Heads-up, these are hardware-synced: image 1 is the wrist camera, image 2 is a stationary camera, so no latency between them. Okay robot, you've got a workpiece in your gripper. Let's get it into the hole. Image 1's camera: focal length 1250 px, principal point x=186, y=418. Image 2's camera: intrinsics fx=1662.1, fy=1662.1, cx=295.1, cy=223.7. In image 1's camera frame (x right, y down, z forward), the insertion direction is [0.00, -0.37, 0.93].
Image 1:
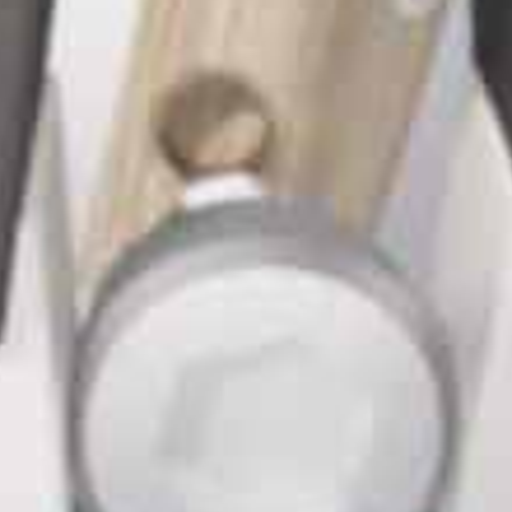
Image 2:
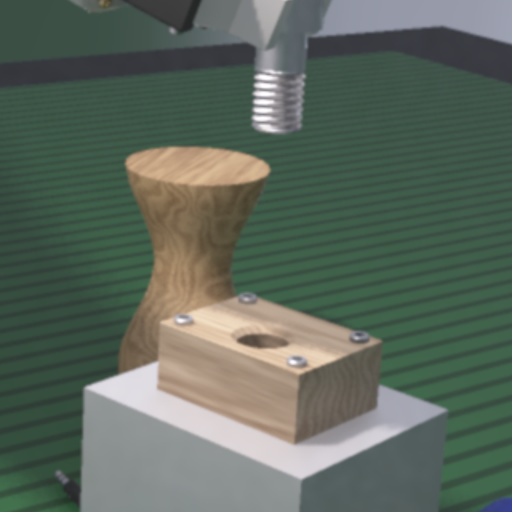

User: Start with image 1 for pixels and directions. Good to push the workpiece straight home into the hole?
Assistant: Yes. It's lined up and straight, so guide it straight in.
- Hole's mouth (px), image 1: x=217, y=136
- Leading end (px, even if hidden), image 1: x=234, y=255
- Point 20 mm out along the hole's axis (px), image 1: x=220, y=161
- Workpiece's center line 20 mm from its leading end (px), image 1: x=243, y=316
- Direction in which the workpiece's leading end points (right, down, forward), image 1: [0.00, -0.37, 0.93]
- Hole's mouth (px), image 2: x=263, y=337
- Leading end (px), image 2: x=276, y=128
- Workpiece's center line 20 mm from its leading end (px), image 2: x=280, y=65
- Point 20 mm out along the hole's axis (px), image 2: x=266, y=278
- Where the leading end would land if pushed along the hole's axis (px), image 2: x=263, y=337
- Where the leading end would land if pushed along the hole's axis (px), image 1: x=216, y=136
